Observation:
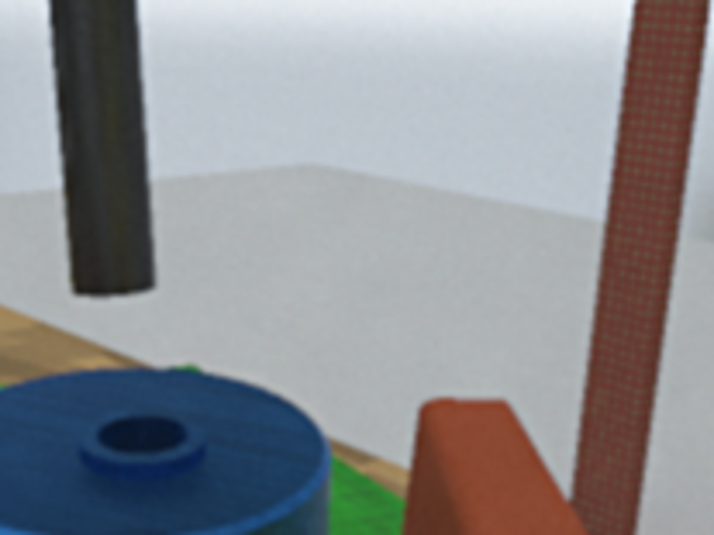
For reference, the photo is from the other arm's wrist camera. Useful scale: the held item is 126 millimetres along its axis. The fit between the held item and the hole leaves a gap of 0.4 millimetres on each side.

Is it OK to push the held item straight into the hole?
No. Tilt the held item's rear end 2° right and 9° toward the camera, pivoting on its tip. Move the held item 3 mm right and 5 mm toward the camera. Then push it straight in.
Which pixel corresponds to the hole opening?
[142, 434]
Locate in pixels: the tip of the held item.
[114, 289]
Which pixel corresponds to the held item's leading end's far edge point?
[114, 281]
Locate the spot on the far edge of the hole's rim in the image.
[141, 415]
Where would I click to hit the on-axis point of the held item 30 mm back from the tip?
[95, 32]
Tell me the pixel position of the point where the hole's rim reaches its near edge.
[143, 454]
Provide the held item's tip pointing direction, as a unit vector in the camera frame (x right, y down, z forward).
[0.06, 0.97, 0.24]
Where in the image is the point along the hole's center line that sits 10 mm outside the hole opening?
[140, 358]
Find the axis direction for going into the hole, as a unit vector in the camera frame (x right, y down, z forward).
[0.01, 0.92, 0.39]
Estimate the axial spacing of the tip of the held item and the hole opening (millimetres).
17 mm
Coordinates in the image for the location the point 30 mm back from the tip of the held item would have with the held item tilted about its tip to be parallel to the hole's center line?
[105, 35]
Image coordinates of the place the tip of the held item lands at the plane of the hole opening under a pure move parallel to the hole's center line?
[118, 418]
